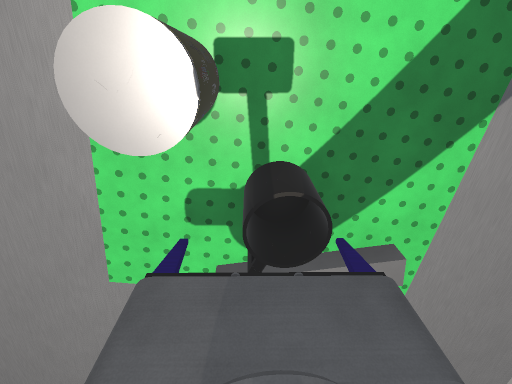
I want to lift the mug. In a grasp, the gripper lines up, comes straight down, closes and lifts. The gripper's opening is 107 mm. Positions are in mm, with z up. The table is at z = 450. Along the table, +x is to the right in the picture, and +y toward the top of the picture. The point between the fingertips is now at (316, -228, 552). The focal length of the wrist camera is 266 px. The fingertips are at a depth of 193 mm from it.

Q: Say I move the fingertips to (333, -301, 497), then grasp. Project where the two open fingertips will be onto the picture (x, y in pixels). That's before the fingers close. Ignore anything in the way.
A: (223, 267) and (326, 267)

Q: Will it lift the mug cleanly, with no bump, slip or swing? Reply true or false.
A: false

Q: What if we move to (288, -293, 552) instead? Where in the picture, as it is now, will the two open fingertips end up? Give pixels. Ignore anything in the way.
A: (162, 306) and (291, 305)

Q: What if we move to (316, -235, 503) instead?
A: (200, 214) and (318, 214)

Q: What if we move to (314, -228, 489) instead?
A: (200, 200) and (314, 200)

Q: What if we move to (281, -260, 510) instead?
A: (163, 243) and (280, 242)

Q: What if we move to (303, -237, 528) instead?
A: (180, 232) and (310, 231)

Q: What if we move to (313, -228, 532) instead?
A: (190, 225) and (324, 225)

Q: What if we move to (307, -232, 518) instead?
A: (186, 221) and (312, 221)

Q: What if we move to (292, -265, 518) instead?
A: (174, 252) and (292, 252)
